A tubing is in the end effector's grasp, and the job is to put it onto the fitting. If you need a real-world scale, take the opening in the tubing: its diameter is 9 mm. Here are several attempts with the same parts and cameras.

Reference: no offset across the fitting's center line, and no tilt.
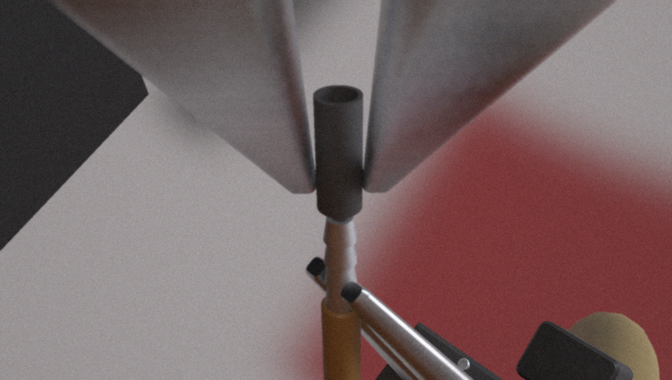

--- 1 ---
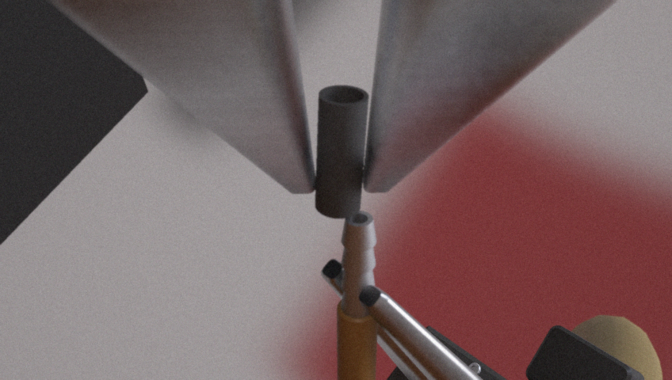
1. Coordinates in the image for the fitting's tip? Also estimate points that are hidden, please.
[359, 218]

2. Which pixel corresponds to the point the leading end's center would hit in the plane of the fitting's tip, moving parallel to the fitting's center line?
[337, 208]

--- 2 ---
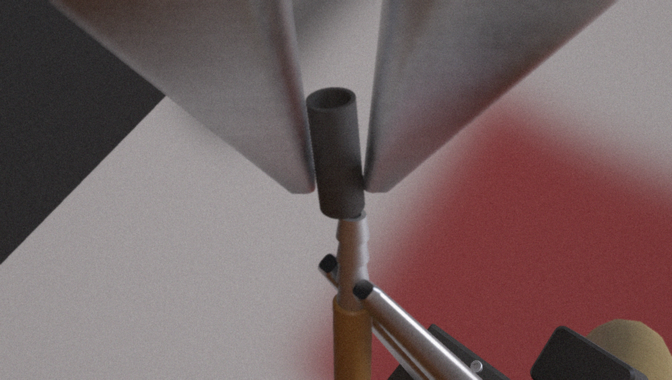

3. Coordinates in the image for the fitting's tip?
[352, 214]

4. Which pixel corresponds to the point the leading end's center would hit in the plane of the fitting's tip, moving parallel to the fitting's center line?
[342, 214]

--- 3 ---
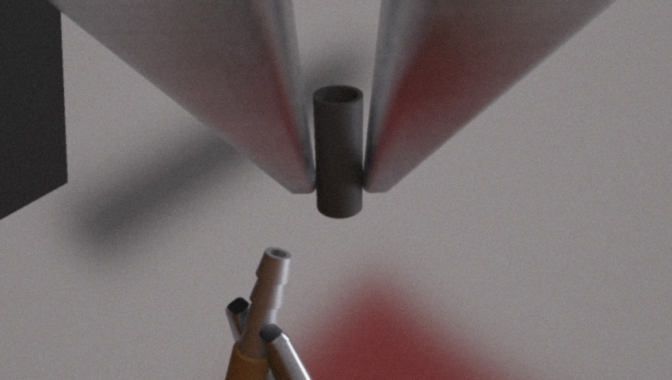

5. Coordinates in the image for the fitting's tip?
[278, 253]

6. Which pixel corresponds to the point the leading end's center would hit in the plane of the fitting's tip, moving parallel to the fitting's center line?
[324, 262]

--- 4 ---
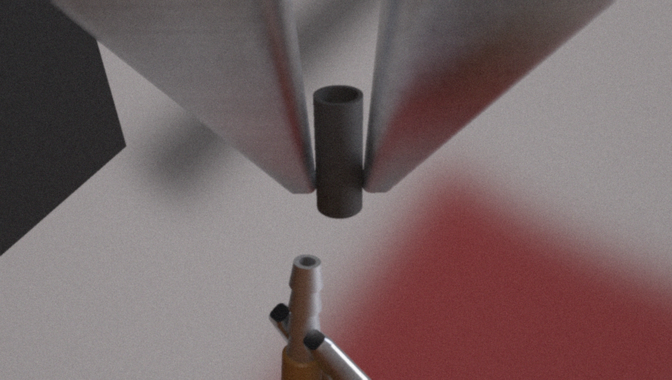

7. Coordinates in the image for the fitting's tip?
[307, 261]

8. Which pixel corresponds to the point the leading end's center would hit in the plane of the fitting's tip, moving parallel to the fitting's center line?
[336, 251]

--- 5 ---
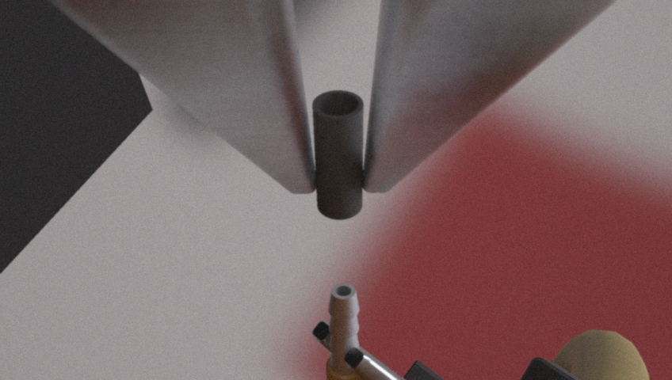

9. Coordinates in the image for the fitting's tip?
[343, 290]

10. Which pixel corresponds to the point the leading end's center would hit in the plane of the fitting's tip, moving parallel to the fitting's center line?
[341, 298]

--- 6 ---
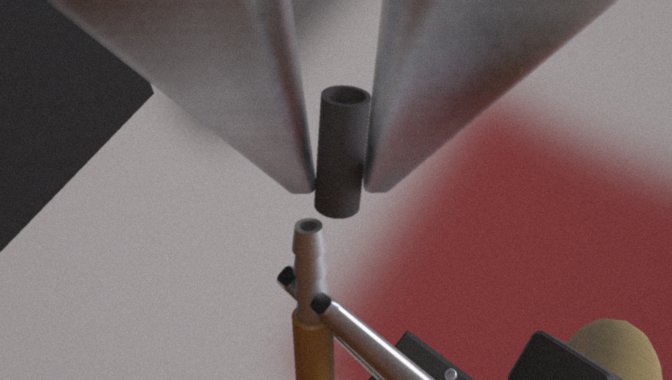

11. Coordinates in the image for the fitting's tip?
[308, 225]

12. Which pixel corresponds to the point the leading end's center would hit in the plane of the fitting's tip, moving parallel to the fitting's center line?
[336, 211]

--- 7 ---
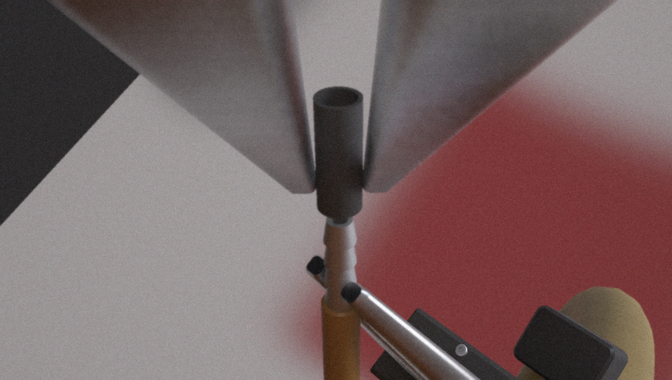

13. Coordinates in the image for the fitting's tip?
[339, 219]

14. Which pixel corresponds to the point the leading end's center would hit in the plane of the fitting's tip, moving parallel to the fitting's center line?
[339, 219]
